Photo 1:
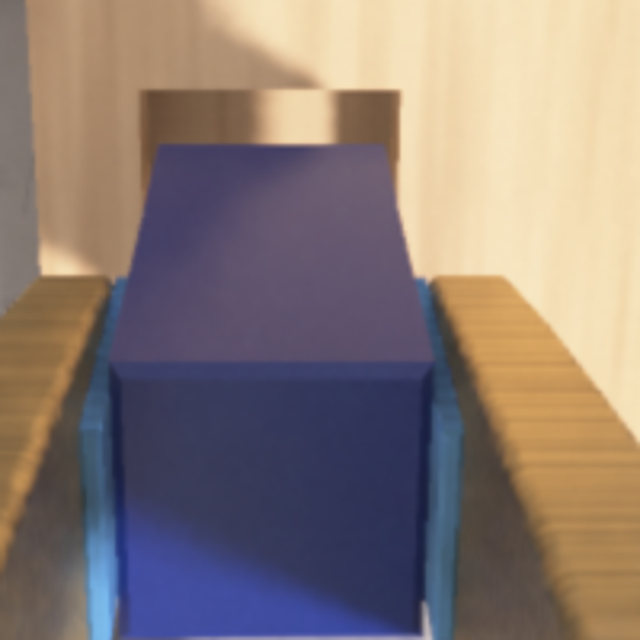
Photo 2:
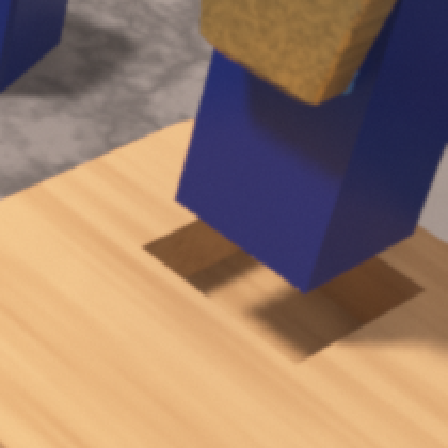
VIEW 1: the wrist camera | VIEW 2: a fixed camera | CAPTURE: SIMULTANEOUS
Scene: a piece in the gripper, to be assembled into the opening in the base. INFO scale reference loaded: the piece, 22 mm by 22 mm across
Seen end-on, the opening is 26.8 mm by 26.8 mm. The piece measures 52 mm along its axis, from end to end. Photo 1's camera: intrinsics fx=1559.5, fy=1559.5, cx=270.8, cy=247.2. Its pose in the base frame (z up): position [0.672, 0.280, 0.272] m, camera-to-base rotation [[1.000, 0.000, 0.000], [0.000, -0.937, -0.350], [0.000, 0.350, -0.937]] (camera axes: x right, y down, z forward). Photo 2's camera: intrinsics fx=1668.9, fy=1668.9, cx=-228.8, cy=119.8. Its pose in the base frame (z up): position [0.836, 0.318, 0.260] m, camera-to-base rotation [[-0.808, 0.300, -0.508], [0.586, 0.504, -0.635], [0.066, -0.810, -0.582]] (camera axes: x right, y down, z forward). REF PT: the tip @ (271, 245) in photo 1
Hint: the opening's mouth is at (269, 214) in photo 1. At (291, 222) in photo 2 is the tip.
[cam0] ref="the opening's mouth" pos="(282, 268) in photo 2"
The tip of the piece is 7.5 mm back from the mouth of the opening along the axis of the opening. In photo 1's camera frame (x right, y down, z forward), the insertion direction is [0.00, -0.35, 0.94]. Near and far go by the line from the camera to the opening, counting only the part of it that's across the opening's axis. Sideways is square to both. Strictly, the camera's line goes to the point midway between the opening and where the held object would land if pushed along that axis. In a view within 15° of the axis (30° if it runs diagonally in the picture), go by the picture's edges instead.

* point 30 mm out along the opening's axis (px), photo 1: (269, 327)
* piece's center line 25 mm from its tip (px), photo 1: (271, 347)
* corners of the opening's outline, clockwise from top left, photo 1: (138, 90), (401, 90), (394, 331), (145, 331)
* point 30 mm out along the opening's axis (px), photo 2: (341, 84)
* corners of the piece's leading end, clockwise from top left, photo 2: (182, 206), (281, 159), (401, 238), (302, 292)
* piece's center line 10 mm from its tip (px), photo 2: (310, 162)
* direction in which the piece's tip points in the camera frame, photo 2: [-0.06, 0.81, 0.58]
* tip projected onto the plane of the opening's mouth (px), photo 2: (277, 265)
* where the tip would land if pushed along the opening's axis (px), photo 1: (271, 220)
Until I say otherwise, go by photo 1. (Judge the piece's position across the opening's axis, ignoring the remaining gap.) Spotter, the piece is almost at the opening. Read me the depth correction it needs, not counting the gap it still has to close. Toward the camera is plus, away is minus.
+0.7 mm
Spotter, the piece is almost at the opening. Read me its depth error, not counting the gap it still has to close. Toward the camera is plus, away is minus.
-0.7 mm
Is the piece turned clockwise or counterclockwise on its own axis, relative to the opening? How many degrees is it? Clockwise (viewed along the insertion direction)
0 degrees
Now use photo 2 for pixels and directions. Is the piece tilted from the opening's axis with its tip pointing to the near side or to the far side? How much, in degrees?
0 degrees
